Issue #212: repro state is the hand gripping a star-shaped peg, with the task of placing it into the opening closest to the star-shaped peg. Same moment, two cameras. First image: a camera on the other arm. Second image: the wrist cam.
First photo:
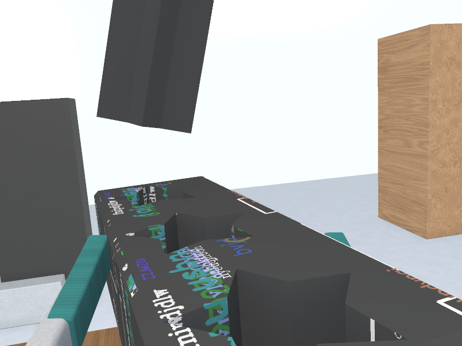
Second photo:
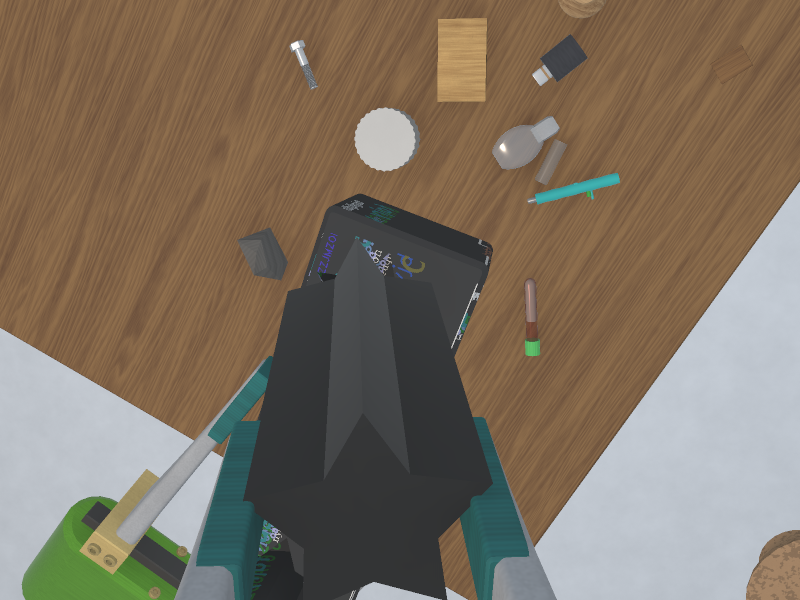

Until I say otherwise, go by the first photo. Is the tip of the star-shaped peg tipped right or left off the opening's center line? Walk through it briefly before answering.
Tip at (145, 124)
50 mm back along its center line: (163, 10)
If it were straight, that would be at (132, 7)
The difference has a component of 30.5 px right
At about 2.36 px/mm, that's 30.5 / 2.36 = 12.9 mm
Its back end leans asin(12.9 / 50) = 15° that way, so its tip points left
Answer: left

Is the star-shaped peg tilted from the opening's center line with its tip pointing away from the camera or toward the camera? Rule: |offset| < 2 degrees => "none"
none

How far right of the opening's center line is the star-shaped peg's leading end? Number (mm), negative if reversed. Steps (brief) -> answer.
Tip at (145, 124), opening at (155, 194)
Gap along the axis ≈ 30.0 mm
Pushed straight in, it lands at (152, 189)
Its miss has a component of 2.4 px left
Scale that way ≈ 2.27 px/mm
Offset = 2.4 / 2.27 = 1.1 mm
Answer: -1.1

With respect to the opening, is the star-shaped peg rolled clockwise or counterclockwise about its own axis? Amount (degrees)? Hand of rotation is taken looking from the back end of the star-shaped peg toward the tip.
counterclockwise, 22 degrees

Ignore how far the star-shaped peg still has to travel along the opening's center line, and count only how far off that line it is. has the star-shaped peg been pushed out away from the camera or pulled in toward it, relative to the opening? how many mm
pushed out away from the camera, 10.4 mm

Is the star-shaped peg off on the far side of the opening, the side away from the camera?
Yes
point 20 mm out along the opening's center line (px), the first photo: (150, 149)
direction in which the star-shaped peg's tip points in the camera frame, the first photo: [-0.18, 0.98, 0.12]
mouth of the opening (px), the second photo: (368, 312)
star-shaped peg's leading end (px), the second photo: (361, 308)
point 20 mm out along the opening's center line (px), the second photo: (355, 329)
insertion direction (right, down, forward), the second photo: [0.16, -0.24, 0.96]
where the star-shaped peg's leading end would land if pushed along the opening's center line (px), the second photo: (380, 285)

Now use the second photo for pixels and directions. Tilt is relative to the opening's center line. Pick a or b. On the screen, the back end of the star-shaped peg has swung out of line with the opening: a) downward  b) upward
a

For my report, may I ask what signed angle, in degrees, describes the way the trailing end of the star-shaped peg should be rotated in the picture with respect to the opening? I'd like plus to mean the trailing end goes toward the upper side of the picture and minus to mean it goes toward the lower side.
+7°
